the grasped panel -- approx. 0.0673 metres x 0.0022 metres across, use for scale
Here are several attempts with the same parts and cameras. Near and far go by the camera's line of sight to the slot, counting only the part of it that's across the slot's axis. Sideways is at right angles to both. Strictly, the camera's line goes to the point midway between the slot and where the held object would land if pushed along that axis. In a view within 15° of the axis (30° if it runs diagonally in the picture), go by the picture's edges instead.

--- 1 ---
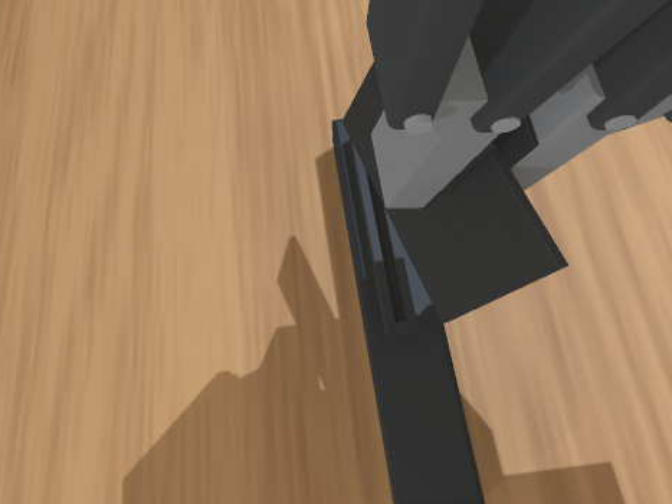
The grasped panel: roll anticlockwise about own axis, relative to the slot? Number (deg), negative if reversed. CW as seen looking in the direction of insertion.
16
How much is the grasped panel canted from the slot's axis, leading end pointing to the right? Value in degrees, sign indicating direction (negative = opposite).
-15
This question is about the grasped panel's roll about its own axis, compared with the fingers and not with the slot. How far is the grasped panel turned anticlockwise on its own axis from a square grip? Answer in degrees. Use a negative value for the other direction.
16
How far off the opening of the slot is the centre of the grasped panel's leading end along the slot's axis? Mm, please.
24.6 mm

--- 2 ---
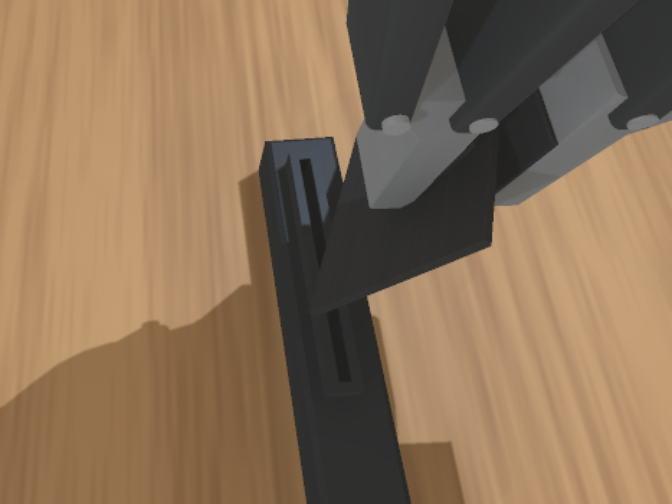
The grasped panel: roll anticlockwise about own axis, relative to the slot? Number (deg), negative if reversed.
-28
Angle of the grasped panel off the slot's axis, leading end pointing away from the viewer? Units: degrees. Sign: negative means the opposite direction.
-18
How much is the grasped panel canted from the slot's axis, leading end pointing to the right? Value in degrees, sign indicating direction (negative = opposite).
-20
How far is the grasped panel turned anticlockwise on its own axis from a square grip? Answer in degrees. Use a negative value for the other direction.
-26
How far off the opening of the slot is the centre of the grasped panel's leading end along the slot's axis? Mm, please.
8.6 mm

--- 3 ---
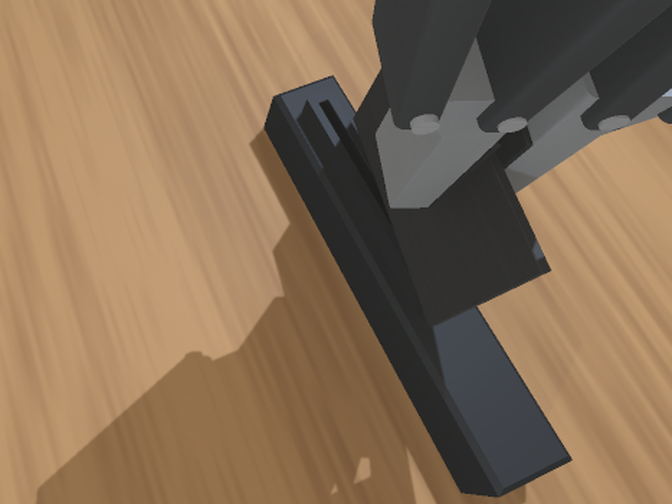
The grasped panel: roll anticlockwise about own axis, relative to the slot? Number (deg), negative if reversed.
-11
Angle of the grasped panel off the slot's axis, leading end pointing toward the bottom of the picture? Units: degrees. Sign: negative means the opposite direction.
0
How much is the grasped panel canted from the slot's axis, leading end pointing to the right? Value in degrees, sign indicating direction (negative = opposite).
0
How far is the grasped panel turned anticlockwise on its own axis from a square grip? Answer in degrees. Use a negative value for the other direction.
9
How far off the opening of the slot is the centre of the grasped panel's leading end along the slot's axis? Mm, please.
0.9 mm

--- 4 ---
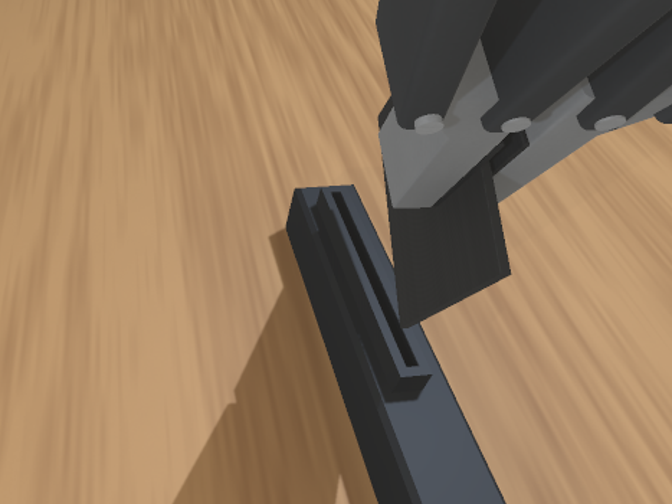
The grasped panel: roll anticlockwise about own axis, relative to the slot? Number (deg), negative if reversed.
-9
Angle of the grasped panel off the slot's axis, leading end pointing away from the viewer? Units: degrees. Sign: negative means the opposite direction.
19
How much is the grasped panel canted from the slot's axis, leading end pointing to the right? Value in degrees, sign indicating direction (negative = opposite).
-10
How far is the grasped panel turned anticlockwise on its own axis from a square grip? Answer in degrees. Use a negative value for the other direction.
-5
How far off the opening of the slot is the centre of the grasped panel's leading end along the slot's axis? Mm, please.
21.7 mm

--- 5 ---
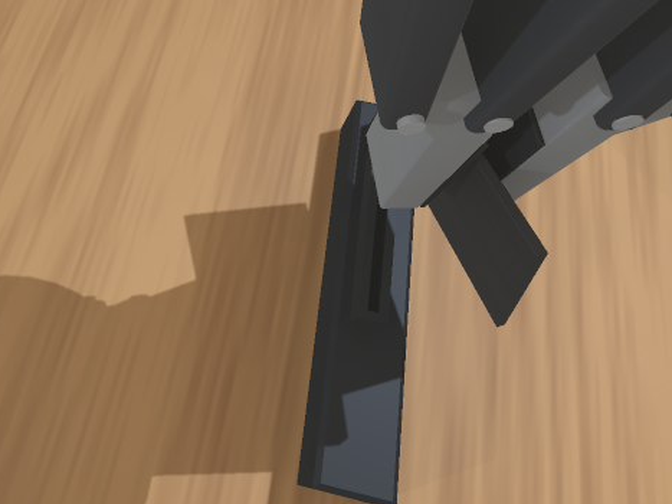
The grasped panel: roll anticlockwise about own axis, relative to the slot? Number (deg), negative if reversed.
28
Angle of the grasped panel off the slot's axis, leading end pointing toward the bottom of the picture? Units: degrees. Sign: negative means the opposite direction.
4
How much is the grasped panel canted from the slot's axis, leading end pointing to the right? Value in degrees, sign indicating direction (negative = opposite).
18
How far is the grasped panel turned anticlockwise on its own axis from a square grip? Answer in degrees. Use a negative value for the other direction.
13
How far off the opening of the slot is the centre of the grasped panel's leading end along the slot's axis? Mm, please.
17.7 mm

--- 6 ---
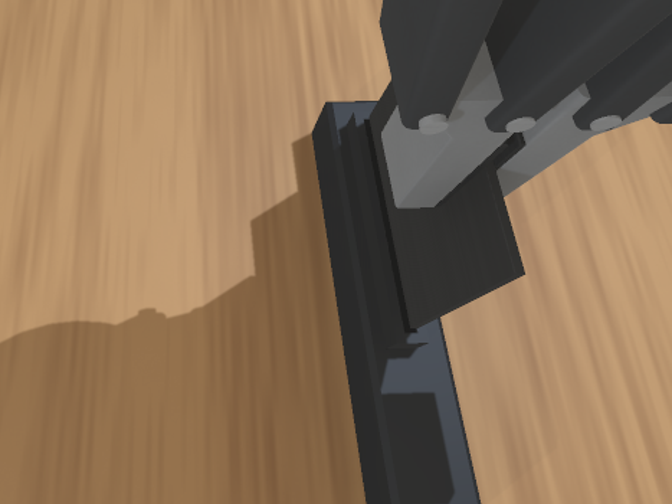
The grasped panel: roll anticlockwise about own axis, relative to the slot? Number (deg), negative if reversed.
0
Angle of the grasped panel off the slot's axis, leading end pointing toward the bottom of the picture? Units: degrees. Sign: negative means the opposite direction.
0
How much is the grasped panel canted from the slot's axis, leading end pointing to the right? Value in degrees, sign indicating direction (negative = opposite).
0
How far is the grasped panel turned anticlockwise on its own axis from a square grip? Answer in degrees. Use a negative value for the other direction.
0
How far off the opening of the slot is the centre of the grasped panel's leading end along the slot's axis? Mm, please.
2.6 mm

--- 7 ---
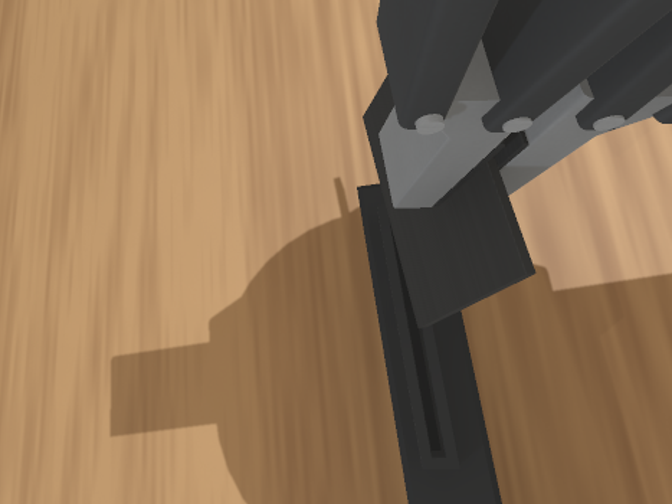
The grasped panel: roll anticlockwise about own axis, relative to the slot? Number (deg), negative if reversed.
4
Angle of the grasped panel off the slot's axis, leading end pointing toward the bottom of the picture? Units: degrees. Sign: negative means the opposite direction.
5
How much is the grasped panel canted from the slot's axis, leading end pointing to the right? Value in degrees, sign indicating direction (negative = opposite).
-20
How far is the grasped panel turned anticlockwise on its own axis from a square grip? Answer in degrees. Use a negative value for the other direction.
4
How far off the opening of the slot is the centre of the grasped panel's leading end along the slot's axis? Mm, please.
Unclear when looking along the axis: roughly 0 to 11 mm. A side view would settle it.

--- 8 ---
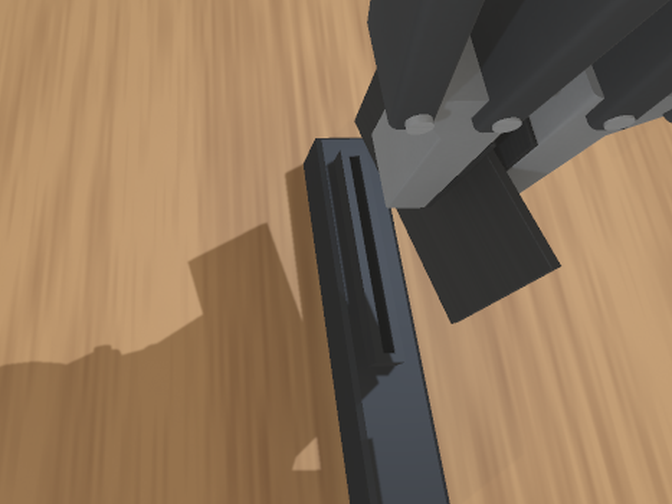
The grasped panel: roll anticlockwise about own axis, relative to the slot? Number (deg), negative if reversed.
14
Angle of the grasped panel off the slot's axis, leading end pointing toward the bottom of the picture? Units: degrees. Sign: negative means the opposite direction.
0
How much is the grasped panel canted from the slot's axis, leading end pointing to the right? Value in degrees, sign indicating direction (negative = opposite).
4
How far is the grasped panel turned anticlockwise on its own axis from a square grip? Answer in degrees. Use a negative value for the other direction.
14
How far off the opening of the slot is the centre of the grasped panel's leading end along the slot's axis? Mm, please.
26.2 mm
